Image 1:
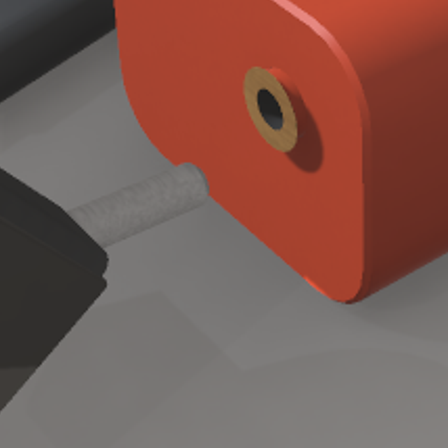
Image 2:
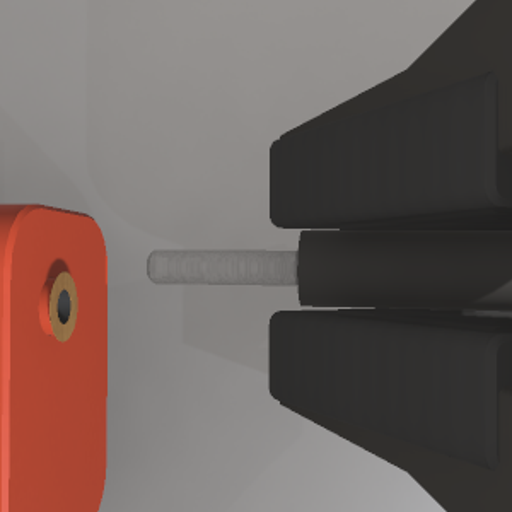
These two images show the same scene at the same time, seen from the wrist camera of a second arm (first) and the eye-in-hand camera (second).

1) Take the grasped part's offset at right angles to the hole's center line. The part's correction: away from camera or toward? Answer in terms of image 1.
Away from the camera.
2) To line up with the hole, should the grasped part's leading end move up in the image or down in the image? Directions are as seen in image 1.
up
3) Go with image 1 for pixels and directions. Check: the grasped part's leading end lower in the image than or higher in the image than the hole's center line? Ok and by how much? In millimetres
lower, 3.3 mm
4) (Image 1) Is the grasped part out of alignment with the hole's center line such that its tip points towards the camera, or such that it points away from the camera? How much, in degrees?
away, 1.0°
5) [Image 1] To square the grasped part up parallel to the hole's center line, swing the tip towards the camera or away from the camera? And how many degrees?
towards, 1.0°
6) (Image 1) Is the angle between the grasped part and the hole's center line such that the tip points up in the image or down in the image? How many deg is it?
down, 1.9°
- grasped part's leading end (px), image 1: (200, 181)
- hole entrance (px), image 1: (270, 109)
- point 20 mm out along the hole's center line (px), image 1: (74, 196)
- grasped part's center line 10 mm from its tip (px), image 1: (95, 225)
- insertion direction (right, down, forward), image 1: [0.73, -0.32, 0.60]
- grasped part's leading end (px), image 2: (150, 266)
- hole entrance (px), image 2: (64, 306)
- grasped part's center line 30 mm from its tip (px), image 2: (411, 269)
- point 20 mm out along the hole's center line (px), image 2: (227, 308)
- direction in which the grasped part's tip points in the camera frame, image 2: [-0.98, -0.01, 0.22]
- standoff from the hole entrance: 10.7 mm
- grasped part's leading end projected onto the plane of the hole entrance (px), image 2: (64, 266)
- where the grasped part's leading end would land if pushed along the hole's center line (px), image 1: (301, 134)
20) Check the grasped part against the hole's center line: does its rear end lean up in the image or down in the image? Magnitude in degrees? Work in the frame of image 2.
down, 0.5°
